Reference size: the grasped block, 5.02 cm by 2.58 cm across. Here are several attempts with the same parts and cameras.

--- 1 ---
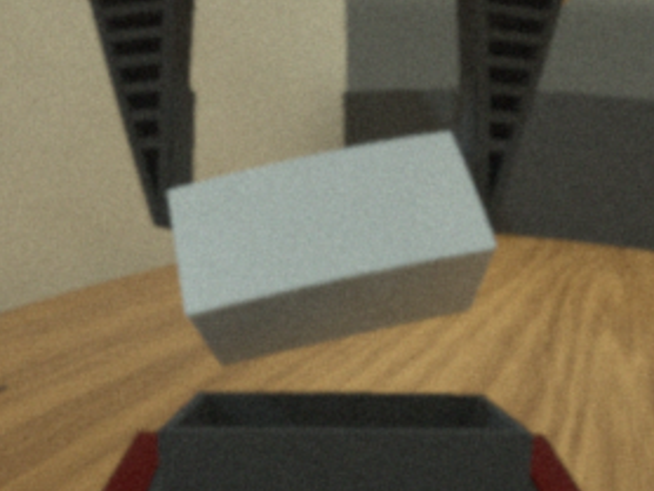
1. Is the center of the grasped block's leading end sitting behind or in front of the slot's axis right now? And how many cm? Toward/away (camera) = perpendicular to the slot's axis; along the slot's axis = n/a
0.62 cm behind
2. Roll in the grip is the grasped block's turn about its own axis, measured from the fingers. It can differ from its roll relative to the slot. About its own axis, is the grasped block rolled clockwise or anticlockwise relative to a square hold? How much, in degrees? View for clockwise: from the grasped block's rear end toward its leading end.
3.2° clockwise
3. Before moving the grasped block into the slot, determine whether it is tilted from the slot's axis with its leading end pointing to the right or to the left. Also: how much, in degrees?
14.0° right
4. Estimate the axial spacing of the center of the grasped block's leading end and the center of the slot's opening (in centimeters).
1.59

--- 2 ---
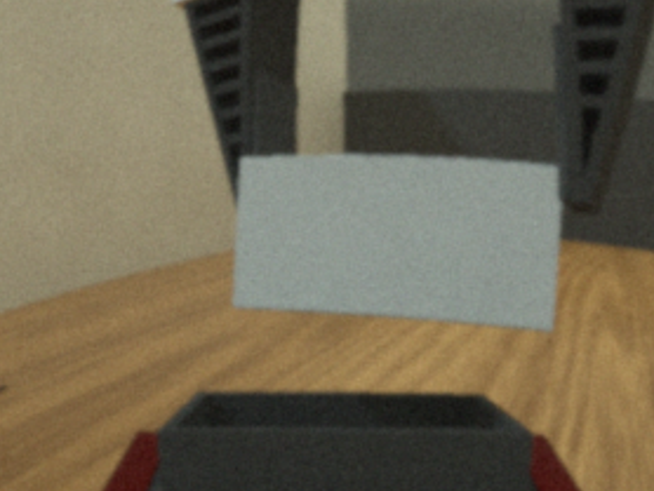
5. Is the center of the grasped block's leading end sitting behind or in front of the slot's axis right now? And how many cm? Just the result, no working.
0.57 cm behind
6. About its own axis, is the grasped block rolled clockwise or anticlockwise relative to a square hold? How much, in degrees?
16.4° anticlockwise
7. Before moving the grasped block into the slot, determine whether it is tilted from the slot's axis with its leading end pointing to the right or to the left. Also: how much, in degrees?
2.4° left
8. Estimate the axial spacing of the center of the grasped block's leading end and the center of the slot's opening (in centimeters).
1.54

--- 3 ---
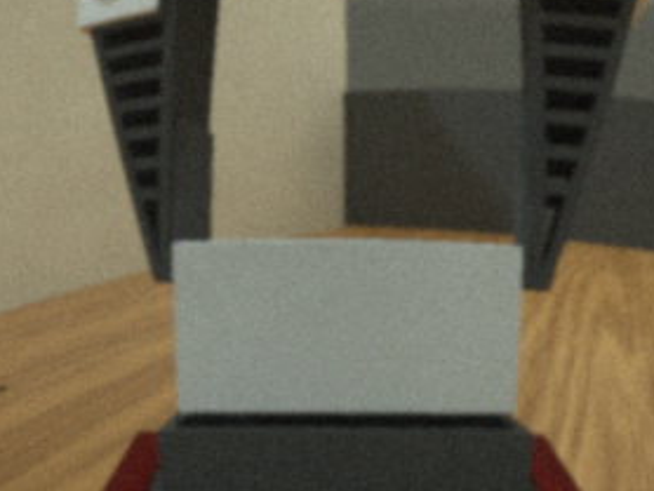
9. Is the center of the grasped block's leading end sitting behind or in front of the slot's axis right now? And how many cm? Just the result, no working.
0.04 cm in front
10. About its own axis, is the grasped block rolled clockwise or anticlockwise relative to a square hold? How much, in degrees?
13.9° anticlockwise
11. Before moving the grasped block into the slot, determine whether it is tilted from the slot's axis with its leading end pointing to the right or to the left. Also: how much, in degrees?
0.3° right
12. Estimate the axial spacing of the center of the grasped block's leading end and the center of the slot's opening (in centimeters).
0.22

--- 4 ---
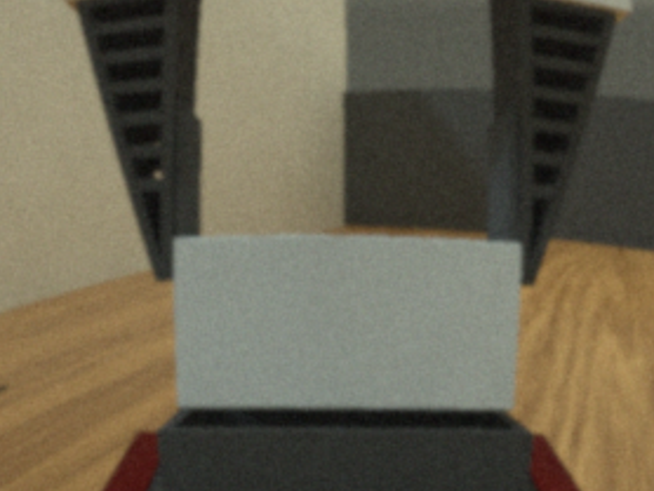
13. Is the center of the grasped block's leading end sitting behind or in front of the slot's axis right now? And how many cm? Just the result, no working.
0.00 cm
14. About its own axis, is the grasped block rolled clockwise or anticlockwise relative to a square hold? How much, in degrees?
0.0°
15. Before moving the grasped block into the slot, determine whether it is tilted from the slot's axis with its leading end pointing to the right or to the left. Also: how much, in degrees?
0.0°
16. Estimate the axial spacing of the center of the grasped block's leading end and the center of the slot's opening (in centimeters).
0.27

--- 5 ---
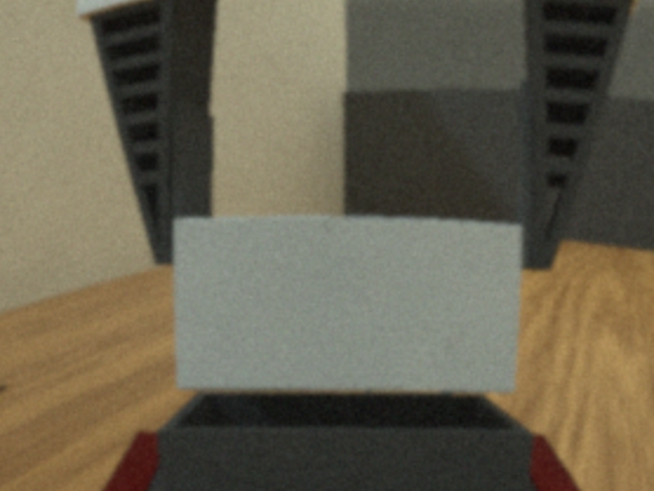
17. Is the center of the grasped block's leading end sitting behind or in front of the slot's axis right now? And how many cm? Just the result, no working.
0.00 cm
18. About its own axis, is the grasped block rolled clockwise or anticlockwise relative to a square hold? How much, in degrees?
15.8° anticlockwise
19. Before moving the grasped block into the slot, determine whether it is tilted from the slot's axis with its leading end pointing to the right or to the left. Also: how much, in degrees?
0.1° left
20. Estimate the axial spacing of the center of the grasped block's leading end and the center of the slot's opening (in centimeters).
0.55

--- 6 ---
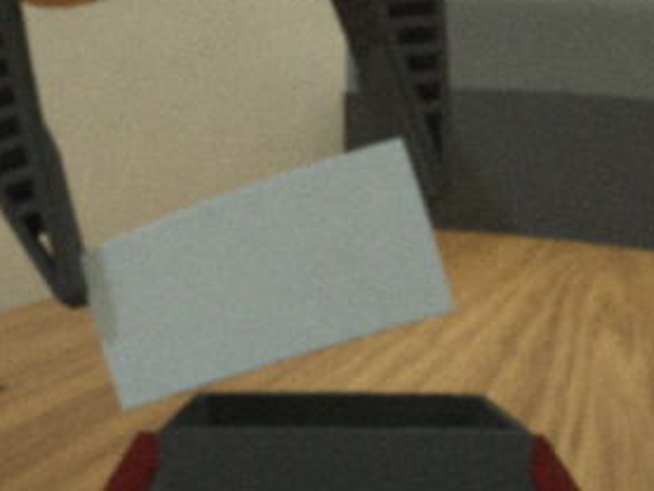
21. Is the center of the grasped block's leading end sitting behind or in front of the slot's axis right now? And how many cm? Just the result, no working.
0.35 cm in front
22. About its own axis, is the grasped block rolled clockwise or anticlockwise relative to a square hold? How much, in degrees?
20.4° clockwise
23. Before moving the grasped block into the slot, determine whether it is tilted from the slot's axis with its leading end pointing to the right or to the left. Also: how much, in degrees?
17.3° right
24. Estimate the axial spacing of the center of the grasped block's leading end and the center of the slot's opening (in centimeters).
0.93

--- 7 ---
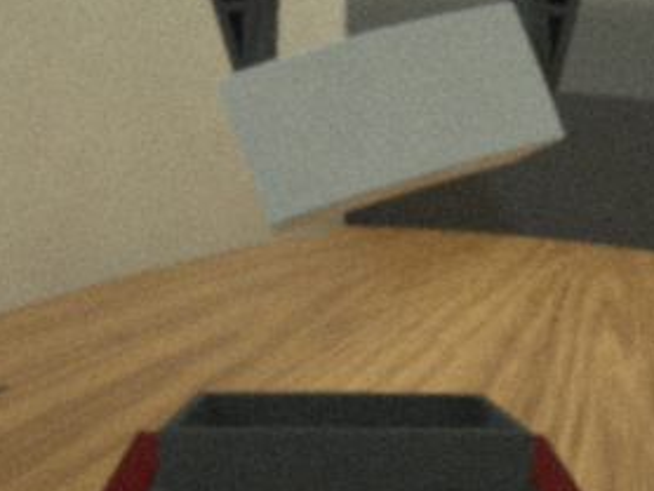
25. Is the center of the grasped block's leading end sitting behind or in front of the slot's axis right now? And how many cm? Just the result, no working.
0.79 cm behind
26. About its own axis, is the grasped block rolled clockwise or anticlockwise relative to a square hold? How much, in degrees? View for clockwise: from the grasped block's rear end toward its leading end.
9.3° anticlockwise
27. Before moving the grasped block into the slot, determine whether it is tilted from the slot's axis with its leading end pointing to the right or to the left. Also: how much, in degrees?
20.0° right
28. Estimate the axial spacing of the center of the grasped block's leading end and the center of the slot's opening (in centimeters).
3.83

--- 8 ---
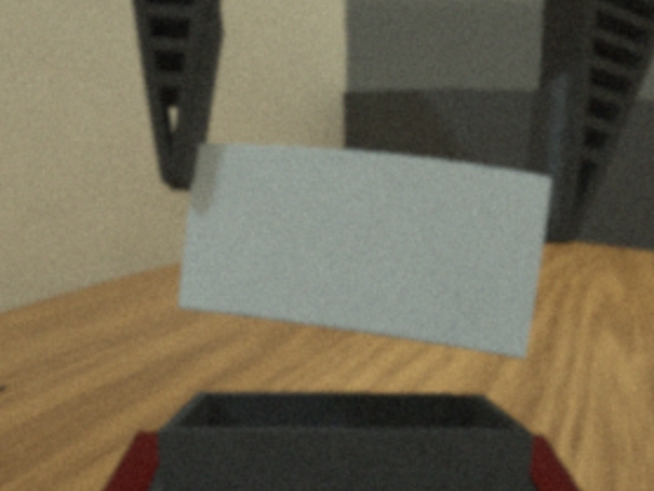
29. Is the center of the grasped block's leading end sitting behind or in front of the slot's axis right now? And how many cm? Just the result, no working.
0.34 cm in front
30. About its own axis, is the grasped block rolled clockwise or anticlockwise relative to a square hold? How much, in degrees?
19.4° clockwise
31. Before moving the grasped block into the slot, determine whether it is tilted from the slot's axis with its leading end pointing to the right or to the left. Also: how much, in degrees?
6.6° left
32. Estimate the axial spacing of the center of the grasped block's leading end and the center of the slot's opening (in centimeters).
1.42
